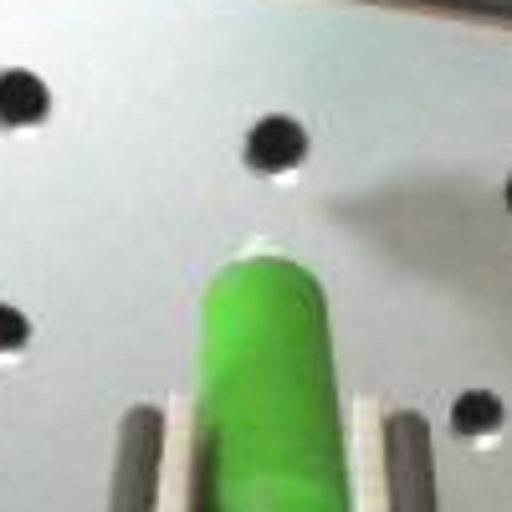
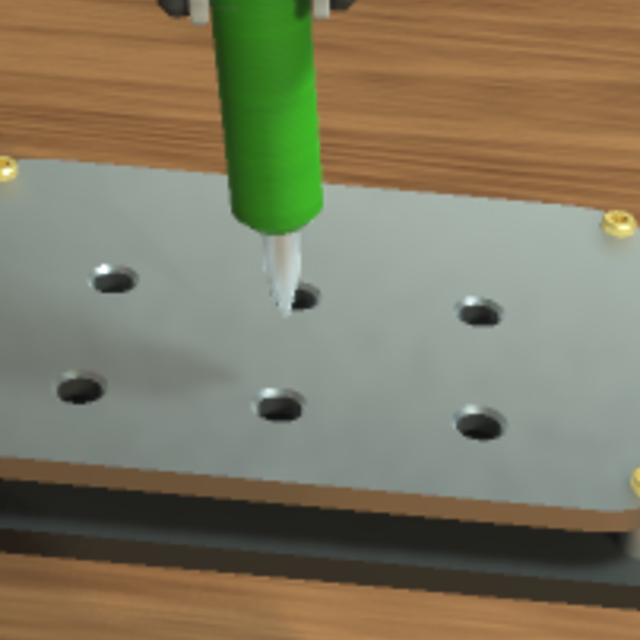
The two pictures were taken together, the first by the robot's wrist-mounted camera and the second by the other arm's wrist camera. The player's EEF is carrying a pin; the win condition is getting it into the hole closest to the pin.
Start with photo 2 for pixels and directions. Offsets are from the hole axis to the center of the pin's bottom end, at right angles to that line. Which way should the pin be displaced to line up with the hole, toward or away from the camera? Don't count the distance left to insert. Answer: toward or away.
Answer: toward
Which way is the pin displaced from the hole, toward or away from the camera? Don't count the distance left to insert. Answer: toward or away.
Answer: away
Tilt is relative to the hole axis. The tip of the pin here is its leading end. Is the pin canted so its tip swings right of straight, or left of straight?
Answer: Right
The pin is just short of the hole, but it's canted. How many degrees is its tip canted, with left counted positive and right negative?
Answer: -7°
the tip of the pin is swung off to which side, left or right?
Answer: right
